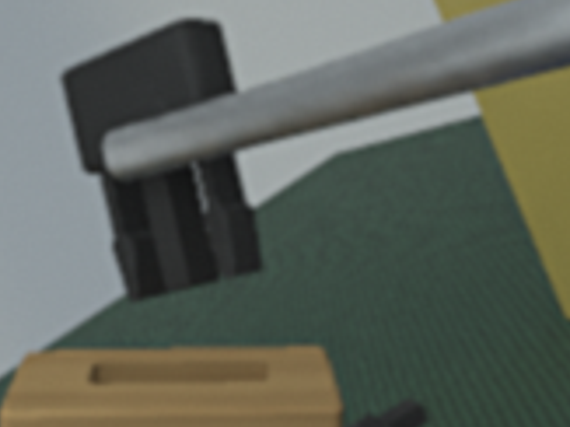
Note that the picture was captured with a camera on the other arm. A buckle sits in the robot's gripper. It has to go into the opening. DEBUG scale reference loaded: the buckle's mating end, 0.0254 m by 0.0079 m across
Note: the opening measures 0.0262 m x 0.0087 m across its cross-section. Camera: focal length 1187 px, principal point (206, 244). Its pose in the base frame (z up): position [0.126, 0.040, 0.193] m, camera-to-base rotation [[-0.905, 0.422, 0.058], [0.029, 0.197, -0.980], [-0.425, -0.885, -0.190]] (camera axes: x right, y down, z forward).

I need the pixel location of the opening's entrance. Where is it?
(179, 371)

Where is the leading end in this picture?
(195, 287)

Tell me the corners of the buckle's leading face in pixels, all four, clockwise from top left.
(127, 303), (235, 277), (265, 270), (159, 296)

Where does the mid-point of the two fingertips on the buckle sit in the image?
(151, 148)

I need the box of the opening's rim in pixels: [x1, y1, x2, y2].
[86, 360, 270, 384]

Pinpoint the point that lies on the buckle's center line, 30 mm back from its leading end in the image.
(151, 105)

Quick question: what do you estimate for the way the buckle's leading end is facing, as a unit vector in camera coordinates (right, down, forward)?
[0.23, 0.97, -0.04]

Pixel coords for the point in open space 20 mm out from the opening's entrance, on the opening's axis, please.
(175, 239)

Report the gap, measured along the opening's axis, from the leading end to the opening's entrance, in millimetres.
7 mm

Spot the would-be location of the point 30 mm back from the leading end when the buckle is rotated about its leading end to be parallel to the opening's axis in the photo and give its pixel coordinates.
(191, 100)

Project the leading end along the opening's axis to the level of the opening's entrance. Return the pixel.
(195, 329)

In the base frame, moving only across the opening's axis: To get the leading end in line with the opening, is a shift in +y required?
yes

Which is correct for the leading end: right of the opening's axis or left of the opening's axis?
right

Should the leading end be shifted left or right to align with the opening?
left

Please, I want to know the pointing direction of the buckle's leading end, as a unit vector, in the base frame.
[0.20, 0.23, -0.95]

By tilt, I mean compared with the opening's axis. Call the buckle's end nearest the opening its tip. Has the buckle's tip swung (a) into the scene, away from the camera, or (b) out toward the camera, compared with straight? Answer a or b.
b

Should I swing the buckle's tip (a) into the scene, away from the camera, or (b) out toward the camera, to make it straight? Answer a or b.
a

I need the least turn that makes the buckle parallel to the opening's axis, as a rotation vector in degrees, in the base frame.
[-16, -12, -6]

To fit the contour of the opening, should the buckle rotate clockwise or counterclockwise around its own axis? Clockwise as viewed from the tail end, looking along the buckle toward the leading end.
counterclockwise

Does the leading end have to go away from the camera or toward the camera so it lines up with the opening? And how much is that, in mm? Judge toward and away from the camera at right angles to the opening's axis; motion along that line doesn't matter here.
toward, 19 mm

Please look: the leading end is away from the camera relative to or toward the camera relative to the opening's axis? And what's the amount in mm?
away, 19 mm

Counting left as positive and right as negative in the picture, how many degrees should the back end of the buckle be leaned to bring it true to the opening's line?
-12°
